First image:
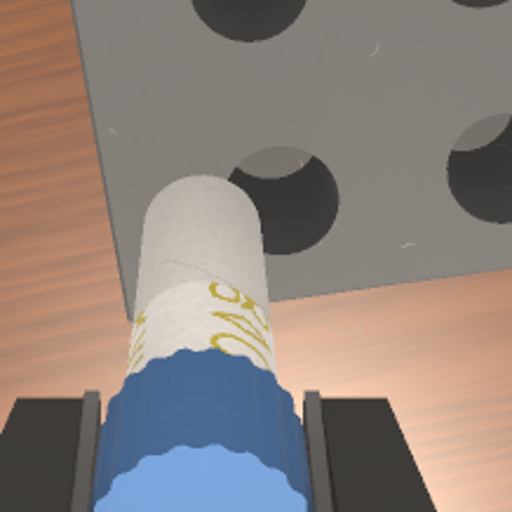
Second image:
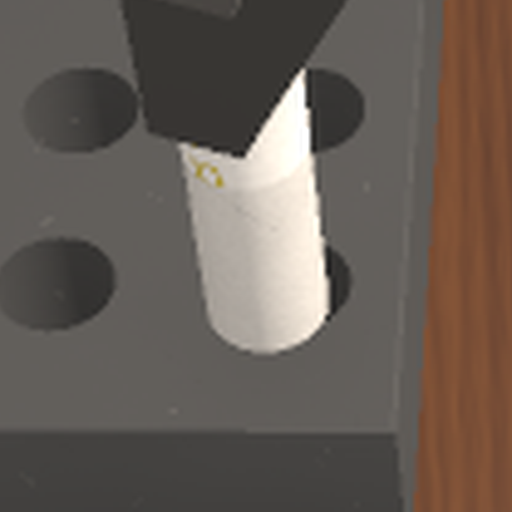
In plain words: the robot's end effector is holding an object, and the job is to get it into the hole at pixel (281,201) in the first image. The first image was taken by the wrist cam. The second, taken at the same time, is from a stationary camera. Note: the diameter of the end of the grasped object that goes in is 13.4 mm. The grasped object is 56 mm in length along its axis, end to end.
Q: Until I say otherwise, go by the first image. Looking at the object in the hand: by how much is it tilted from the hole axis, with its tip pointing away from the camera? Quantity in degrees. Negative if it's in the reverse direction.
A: 0

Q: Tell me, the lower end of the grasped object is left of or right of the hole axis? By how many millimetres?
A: Left, 9.5 mm
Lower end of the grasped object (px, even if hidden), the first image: (201, 226)
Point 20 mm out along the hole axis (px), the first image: (292, 275)
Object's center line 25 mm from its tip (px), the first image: (201, 333)
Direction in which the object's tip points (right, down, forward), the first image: [0.00, -0.23, 0.97]
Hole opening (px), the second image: (290, 284)
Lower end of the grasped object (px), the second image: (268, 310)
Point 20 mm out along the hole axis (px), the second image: (275, 167)
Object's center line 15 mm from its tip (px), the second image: (256, 221)
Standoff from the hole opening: 6.9 mm
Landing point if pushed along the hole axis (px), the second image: (274, 348)
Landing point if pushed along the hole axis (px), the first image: (201, 203)
